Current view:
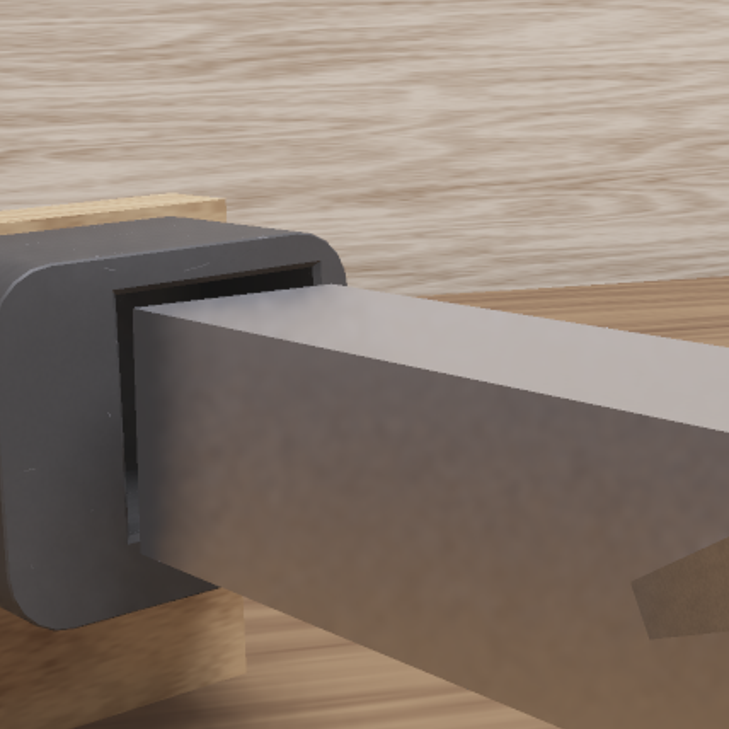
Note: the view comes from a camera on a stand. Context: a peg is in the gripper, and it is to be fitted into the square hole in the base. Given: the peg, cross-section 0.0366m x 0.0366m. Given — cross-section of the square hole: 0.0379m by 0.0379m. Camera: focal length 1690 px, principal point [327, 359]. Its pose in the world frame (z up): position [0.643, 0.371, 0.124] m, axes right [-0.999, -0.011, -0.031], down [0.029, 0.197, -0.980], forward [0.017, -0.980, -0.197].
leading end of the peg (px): [239, 414]
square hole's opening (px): [226, 398]
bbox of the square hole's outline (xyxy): [118, 267, 323, 536]
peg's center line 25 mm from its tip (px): [342, 443]
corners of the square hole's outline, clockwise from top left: [118, 295], [316, 267], [323, 489], [132, 536]
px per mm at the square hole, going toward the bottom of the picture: 6.3
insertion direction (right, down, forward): [-0.62, -0.13, 0.77]
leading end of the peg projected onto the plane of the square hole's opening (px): [195, 402]
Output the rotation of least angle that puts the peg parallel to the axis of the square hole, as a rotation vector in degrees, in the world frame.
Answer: [0, 0, 0]
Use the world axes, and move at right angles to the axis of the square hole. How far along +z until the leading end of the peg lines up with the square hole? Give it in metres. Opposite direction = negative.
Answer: -0.0003
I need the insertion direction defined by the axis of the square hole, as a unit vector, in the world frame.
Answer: [0.63, -0.78, 0.00]
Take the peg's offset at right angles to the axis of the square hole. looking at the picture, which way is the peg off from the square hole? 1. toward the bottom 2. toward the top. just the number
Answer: 1
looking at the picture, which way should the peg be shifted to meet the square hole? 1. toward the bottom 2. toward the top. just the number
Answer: 2
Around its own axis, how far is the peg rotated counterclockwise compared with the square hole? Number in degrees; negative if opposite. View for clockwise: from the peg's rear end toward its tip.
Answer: -1
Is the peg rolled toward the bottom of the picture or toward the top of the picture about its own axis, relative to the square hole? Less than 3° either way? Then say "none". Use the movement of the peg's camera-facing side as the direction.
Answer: none
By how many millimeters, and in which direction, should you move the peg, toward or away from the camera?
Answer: 5.8 mm away from the camera
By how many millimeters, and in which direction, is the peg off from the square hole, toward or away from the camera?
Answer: 5.8 mm toward the camera
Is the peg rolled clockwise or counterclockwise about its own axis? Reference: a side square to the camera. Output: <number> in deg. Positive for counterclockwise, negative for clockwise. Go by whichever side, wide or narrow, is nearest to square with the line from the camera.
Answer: 21
